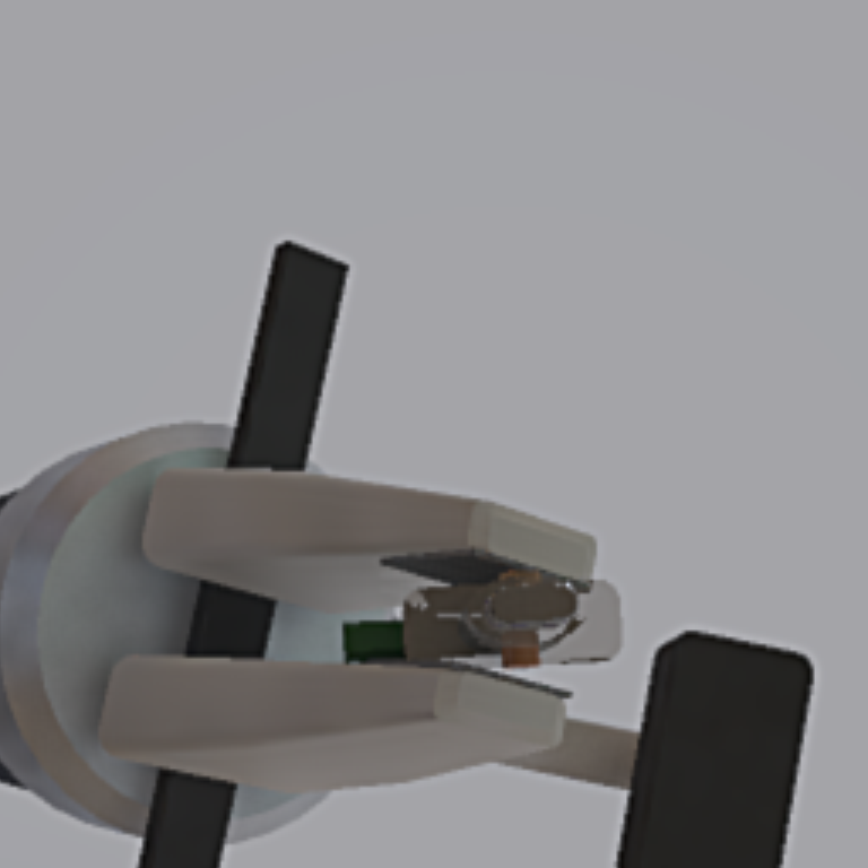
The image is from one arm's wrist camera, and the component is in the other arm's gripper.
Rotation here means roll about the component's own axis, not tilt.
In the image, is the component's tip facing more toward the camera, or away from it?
Toward
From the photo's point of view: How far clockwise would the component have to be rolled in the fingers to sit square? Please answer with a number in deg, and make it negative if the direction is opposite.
15
